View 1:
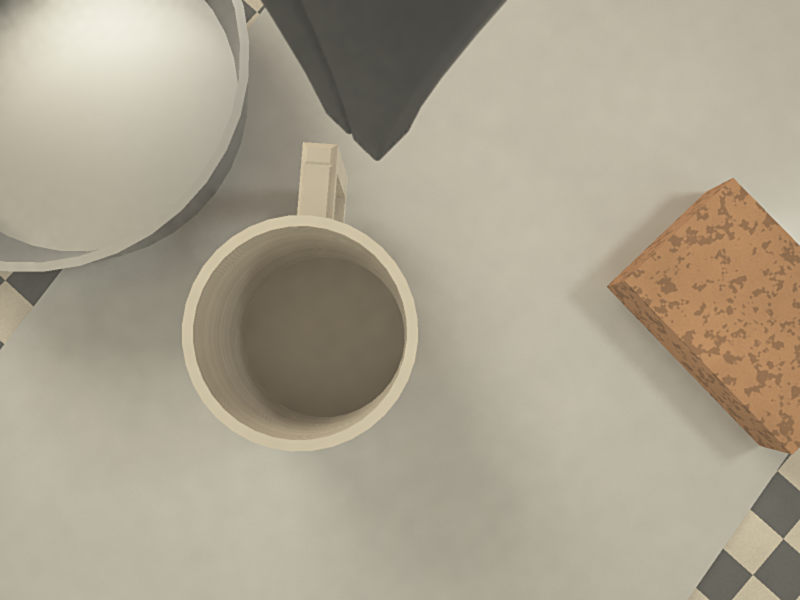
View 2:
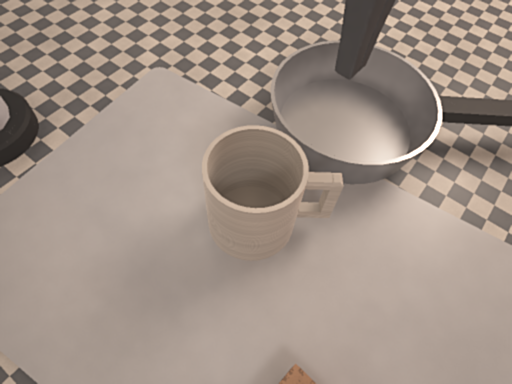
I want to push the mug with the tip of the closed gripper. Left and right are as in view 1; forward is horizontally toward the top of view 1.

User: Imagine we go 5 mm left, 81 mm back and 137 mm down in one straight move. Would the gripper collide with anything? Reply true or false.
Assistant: true
